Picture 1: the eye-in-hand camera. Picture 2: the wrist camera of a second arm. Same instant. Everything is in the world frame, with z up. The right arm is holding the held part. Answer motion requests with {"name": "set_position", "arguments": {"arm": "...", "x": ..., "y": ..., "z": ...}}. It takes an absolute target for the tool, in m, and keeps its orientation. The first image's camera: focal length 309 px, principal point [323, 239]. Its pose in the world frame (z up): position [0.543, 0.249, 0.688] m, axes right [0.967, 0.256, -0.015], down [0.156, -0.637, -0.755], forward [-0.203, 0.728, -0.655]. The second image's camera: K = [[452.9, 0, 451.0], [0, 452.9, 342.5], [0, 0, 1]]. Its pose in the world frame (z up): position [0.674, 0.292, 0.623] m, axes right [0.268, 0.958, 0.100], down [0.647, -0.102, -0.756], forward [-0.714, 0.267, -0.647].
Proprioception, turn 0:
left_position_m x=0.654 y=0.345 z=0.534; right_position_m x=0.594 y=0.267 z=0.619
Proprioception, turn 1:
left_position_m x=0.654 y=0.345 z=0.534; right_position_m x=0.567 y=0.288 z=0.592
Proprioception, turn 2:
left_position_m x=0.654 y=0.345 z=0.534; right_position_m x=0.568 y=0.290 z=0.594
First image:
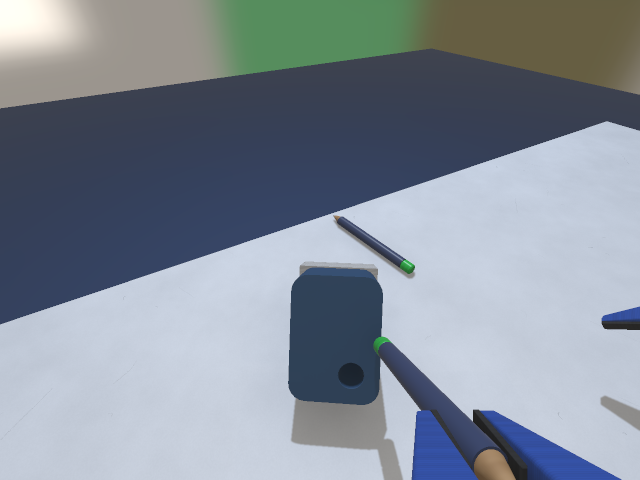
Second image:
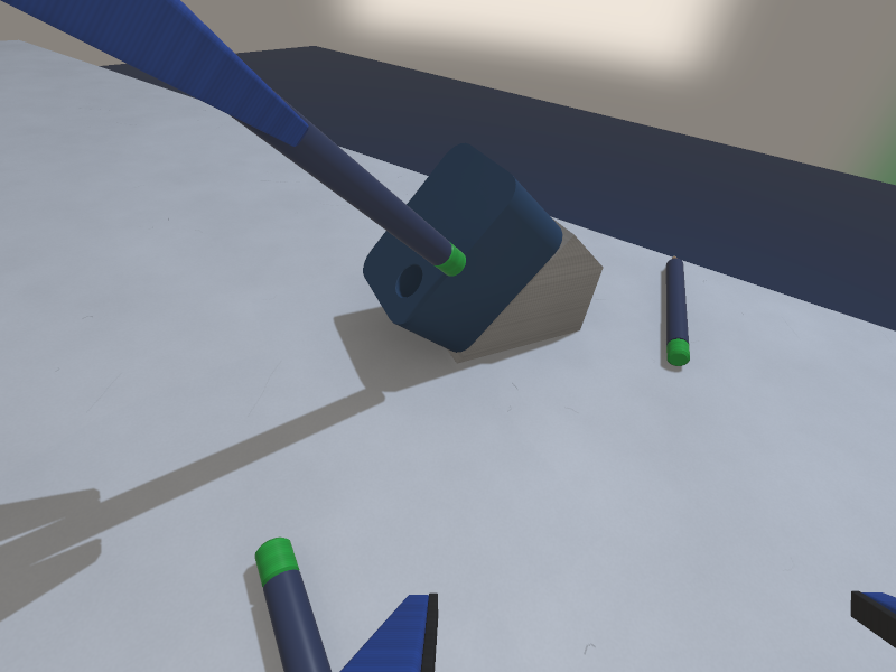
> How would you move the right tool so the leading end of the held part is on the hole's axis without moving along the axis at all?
{"name": "set_position", "arguments": {"arm": "right", "x": 0.555, "y": 0.277, "z": 0.581}}
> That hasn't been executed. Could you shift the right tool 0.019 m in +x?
{"name": "set_position", "arguments": {"arm": "right", "x": 0.587, "y": 0.290, "z": 0.594}}
